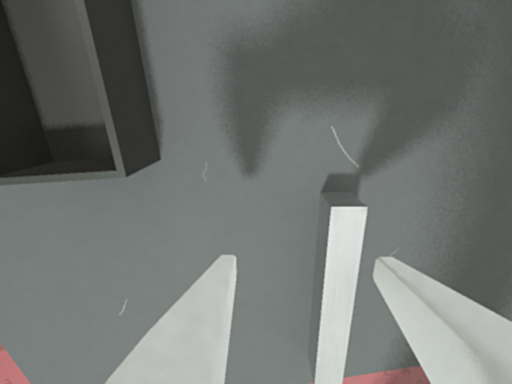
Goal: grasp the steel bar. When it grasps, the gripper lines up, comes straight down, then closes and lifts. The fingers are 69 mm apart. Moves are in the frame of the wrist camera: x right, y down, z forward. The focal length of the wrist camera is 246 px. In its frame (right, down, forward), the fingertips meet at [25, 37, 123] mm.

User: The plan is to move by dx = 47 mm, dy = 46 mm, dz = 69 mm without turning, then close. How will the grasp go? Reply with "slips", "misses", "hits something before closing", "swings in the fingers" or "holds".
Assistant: holds

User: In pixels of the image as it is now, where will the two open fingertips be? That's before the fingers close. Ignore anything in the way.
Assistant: [303, 298] and [392, 299]
